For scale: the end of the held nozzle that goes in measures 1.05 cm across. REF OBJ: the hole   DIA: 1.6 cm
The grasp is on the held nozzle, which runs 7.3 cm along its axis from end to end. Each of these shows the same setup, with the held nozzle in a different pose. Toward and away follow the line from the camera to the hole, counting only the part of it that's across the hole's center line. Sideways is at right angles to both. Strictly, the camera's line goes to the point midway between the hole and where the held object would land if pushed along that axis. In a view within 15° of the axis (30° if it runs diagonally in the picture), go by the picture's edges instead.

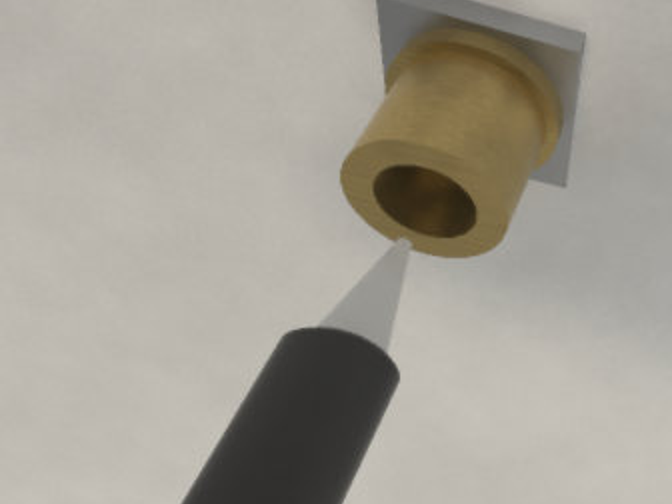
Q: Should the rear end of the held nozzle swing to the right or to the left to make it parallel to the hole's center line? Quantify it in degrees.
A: 0 degrees
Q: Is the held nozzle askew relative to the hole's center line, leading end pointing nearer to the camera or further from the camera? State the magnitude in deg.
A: 0 degrees
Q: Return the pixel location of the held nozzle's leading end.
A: (404, 242)
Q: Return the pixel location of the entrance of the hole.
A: (425, 202)
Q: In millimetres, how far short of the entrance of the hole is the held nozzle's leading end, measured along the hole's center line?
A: 8.9 mm

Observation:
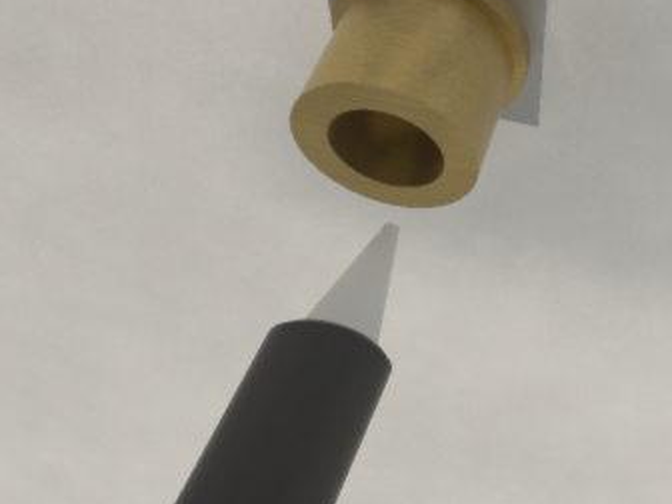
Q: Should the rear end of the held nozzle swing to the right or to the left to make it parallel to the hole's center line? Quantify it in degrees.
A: Right, 3 degrees
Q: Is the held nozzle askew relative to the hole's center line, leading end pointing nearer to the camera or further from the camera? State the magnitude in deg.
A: 0 degrees
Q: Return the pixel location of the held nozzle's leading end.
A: (392, 227)
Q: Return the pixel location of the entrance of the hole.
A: (387, 150)
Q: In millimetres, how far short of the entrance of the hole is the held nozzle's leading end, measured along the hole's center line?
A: 7.4 mm

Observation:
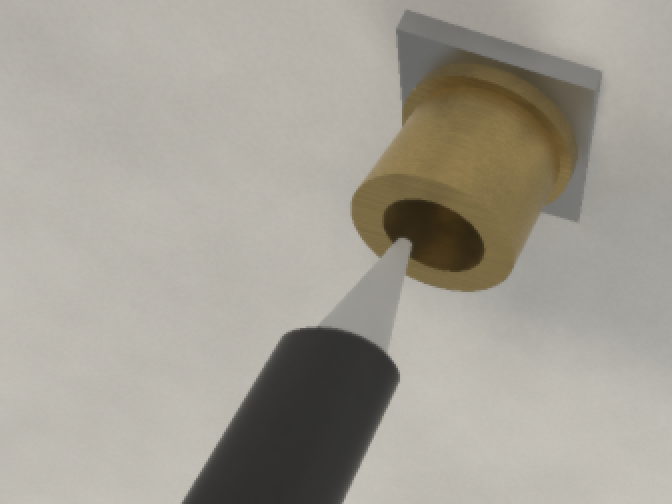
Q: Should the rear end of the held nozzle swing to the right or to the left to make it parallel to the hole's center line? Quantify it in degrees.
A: Left, 3 degrees
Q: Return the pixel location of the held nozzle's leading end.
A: (404, 242)
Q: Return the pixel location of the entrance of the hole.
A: (434, 236)
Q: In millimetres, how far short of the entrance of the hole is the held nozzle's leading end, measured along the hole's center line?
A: 5.0 mm

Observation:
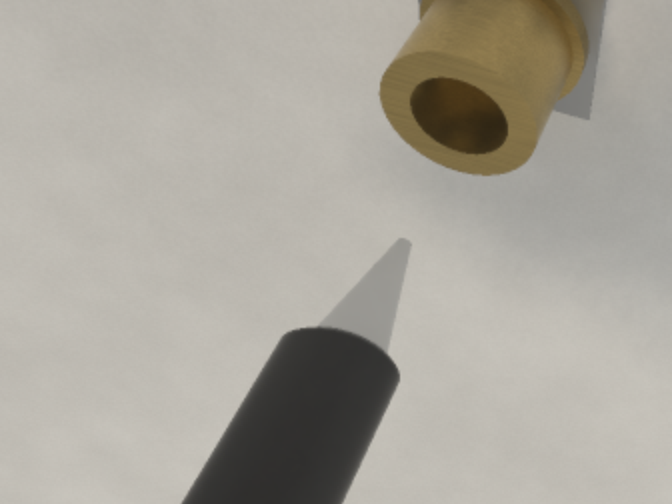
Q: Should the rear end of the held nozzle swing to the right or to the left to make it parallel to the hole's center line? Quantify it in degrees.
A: Left, 1 degree
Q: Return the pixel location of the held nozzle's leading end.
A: (404, 242)
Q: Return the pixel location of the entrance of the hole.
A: (459, 117)
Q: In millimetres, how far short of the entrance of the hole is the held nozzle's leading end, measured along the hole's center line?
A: 25.1 mm

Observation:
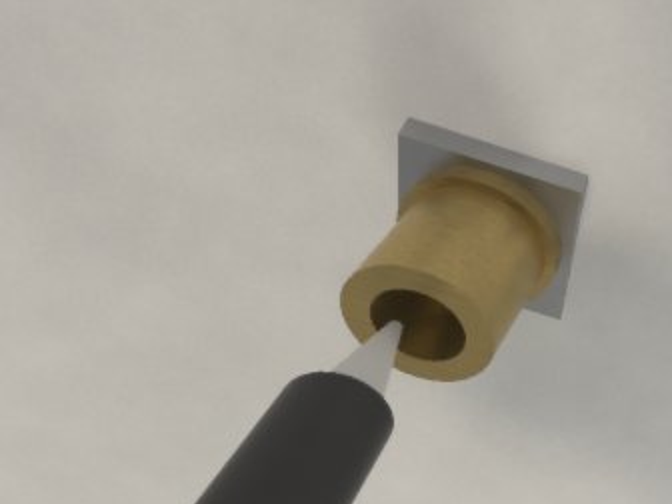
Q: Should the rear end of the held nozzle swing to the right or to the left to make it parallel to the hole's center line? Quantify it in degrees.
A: Left, 2 degrees
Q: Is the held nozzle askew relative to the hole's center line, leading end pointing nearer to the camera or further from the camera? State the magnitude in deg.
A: Further, 12 degrees
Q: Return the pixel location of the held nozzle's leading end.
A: (395, 325)
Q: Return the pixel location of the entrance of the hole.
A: (418, 326)
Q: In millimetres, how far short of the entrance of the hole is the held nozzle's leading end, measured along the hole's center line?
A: 0.4 mm
